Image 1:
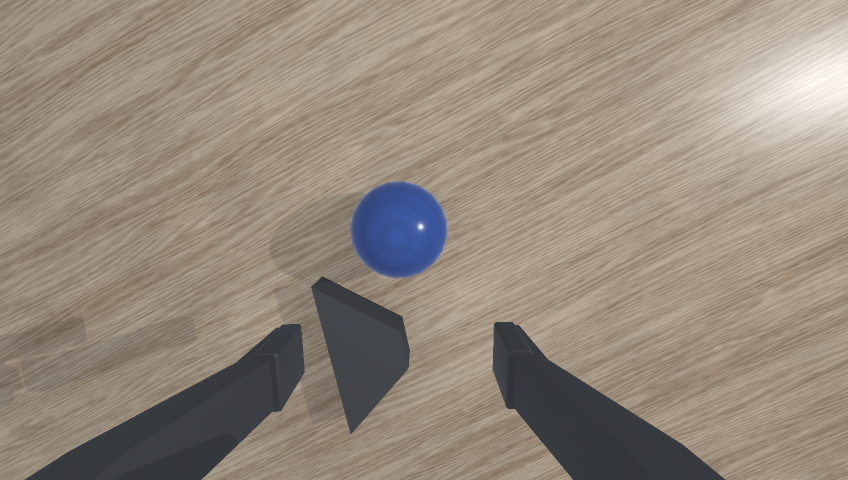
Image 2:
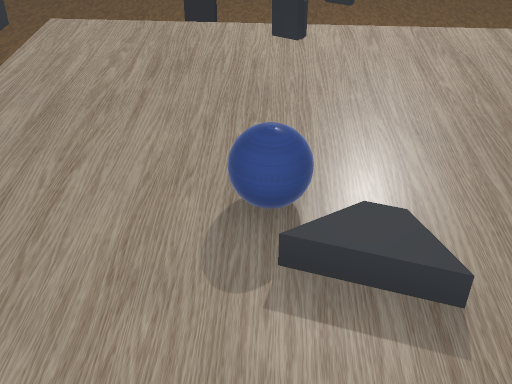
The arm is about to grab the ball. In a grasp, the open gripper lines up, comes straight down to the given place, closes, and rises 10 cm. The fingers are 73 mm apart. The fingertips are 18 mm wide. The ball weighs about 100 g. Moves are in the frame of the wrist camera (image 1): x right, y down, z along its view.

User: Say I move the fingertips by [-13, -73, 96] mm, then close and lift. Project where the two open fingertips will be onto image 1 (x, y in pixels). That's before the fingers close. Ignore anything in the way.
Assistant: [335, 192] and [444, 191]

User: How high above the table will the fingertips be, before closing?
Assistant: 48 mm

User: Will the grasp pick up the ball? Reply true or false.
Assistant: false
